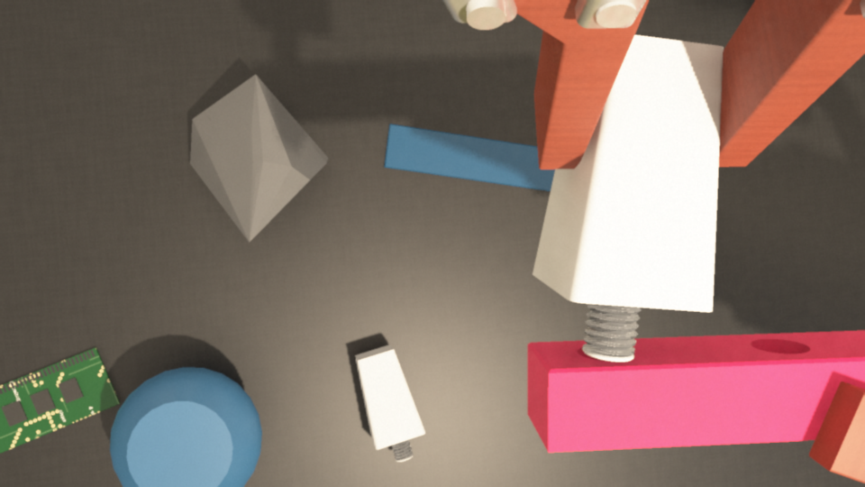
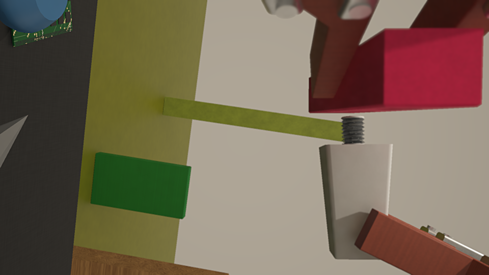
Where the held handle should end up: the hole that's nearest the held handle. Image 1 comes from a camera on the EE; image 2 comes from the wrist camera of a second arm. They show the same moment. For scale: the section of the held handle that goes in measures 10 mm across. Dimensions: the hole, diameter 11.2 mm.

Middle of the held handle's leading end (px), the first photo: (607, 354)
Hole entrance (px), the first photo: (605, 352)
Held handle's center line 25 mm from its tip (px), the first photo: (625, 224)
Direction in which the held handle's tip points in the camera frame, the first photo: [-0.10, 0.99, 0.13]
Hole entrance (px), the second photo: (337, 112)
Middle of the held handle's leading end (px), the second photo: (352, 117)
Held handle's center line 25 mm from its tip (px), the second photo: (353, 176)
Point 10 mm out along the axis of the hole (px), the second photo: (336, 136)
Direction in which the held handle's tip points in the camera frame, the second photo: [0.00, -1.00, 0.07]
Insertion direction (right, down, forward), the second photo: [0.00, -1.00, -0.04]
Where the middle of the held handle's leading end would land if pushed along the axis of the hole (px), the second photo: (352, 113)
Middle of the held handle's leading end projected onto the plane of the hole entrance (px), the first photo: (607, 363)
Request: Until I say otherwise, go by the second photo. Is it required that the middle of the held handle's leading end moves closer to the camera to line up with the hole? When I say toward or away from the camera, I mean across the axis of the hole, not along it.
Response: Yes
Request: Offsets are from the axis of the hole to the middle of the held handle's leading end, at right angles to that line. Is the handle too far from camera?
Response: Yes
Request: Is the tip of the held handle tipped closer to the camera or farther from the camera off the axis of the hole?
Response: Farther
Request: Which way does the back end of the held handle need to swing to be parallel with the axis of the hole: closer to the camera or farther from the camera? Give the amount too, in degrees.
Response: 6 deg farther
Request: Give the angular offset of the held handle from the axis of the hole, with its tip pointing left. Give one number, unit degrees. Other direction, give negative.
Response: 2
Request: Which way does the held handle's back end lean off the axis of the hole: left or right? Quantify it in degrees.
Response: 2 deg right
